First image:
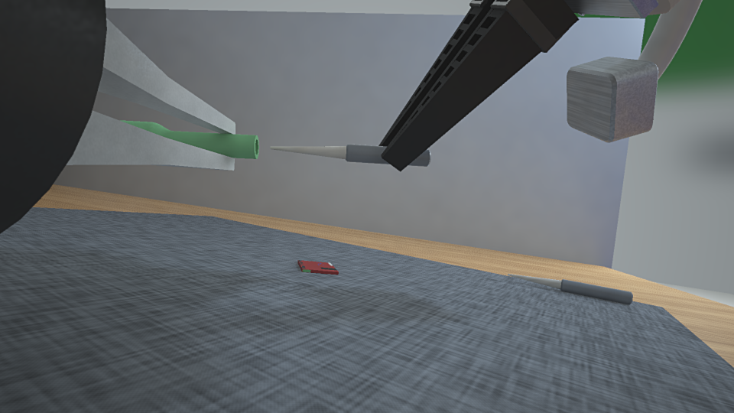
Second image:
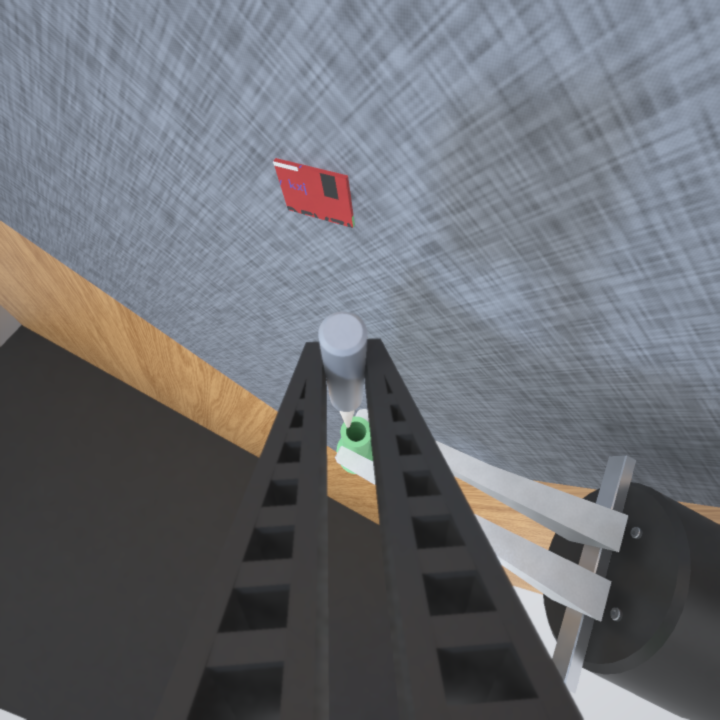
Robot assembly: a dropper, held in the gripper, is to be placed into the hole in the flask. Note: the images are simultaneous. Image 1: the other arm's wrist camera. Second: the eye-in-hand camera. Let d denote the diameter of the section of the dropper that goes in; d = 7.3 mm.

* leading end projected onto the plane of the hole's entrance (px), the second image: x=348, y=428
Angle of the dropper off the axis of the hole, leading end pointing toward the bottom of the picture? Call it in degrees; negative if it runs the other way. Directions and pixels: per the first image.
-1
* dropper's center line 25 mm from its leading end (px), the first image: x=316, y=150
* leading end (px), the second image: x=348, y=425
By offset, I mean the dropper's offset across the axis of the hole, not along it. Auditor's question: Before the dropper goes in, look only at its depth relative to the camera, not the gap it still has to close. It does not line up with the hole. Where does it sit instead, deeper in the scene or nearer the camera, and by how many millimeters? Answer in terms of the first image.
Deeper in the scene, 3 mm
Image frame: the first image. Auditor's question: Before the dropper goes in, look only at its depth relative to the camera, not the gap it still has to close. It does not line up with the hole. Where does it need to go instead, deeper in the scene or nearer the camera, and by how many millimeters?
Nearer the camera, 3 mm
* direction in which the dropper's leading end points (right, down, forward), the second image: [-0.02, 0.35, 0.94]
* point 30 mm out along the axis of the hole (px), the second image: x=355, y=415
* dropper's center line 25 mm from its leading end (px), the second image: x=347, y=410
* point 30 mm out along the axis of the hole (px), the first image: x=313, y=149
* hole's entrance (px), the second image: x=356, y=431
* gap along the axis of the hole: 7 mm
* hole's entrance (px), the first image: x=256, y=147
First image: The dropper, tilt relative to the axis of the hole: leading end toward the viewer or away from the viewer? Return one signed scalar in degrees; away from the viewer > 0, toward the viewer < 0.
0
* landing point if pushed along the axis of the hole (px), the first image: x=258, y=147
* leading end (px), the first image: x=270, y=147
